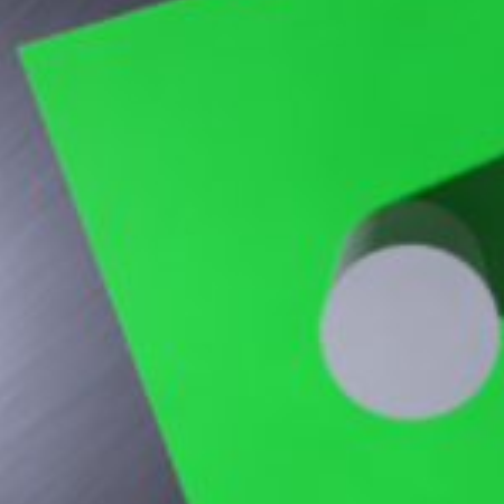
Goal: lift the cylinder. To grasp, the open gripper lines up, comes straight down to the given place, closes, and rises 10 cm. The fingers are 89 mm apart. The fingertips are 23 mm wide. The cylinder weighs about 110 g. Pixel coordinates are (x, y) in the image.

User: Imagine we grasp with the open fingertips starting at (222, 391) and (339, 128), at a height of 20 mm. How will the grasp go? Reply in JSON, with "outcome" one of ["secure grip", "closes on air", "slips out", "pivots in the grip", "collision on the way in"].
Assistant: {"outcome": "closes on air"}
